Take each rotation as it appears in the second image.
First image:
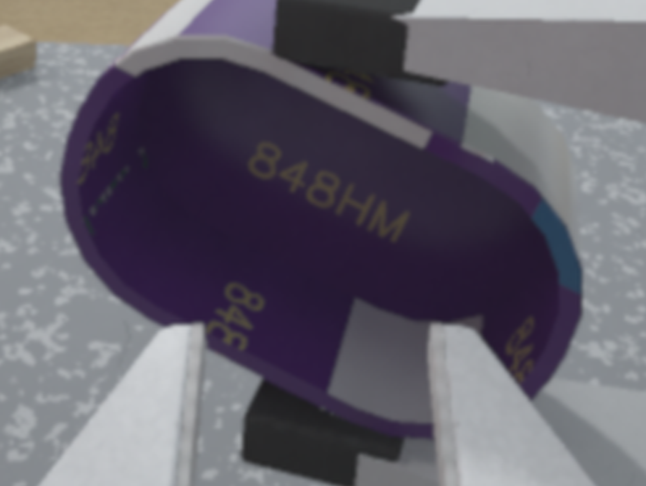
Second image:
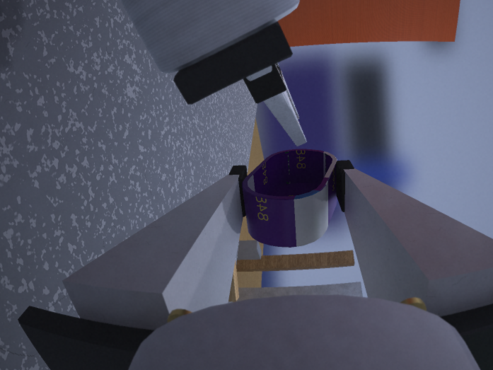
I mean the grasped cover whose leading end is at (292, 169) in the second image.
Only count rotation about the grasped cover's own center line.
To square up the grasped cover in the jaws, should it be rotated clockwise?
No
